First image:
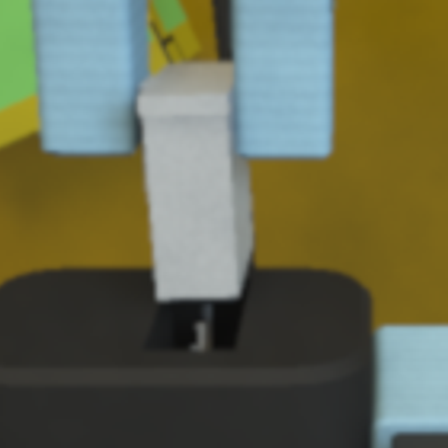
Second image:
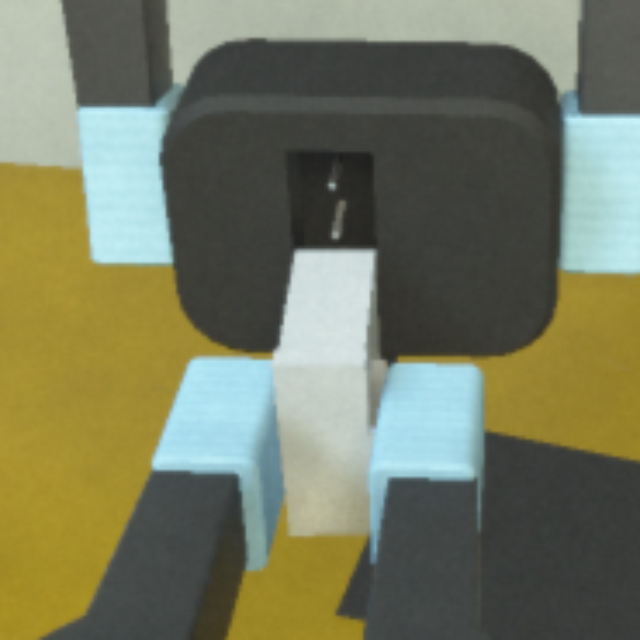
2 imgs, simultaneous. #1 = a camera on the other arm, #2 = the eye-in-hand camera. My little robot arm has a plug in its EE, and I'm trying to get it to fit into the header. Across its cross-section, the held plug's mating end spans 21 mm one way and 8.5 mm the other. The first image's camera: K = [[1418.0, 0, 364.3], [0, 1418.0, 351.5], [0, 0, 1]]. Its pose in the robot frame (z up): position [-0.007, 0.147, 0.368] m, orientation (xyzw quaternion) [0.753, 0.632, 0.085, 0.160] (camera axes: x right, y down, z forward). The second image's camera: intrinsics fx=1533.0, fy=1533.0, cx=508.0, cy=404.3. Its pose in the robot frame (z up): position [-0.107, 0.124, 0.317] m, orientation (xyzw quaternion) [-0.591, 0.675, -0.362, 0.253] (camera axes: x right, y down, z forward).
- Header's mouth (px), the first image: [200, 311]
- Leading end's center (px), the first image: [208, 271]
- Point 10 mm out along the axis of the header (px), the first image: [196, 220]
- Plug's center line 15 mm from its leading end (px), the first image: [199, 139]
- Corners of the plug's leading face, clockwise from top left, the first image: [182, 247], [253, 245], [238, 299], [157, 301]
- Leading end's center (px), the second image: [340, 329]
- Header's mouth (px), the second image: [334, 242]
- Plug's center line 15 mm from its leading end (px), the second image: [330, 412]
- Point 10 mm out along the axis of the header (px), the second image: [324, 290]
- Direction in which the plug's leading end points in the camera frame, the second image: [-0.02, -0.62, 0.78]
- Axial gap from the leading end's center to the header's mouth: 0.7 mm
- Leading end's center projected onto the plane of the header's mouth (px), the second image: [341, 325]
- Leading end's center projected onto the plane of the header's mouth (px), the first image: [208, 277]
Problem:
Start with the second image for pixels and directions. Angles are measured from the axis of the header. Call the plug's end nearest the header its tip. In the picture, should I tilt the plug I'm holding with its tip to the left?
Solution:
No
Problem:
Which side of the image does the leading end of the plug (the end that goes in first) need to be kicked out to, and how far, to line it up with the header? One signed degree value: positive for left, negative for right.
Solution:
-2.2°
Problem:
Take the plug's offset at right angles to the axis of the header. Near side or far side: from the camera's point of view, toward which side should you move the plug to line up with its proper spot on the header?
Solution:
Near side
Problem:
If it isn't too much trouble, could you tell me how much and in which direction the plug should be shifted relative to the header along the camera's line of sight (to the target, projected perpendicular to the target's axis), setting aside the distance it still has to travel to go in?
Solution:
10.5 mm toward the camera
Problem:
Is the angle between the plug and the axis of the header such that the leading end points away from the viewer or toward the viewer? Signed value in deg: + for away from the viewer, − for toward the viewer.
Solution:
-2.1
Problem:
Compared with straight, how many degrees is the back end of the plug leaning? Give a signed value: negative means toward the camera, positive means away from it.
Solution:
+2.1°
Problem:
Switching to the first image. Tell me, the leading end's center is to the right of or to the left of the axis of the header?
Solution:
Right
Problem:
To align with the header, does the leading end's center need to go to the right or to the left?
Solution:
Left
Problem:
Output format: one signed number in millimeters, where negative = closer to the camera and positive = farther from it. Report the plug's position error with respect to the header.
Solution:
10.7
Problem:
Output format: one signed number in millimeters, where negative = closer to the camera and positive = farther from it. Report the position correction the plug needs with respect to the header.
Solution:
-10.7
